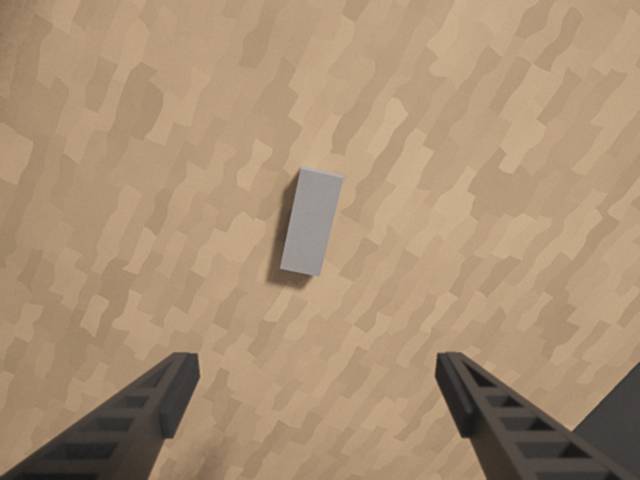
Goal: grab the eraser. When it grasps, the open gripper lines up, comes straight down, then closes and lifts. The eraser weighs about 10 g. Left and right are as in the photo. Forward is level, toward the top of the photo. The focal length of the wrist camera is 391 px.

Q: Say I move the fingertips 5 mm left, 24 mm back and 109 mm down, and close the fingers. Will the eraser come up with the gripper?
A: No

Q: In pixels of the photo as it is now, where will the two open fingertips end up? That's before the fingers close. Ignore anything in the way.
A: (252, 278) and (364, 278)

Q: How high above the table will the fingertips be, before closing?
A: 5 mm

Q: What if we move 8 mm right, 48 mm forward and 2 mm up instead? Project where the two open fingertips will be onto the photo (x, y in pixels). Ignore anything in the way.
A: (215, 181) and (495, 182)

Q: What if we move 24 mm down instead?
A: (221, 318) and (413, 318)
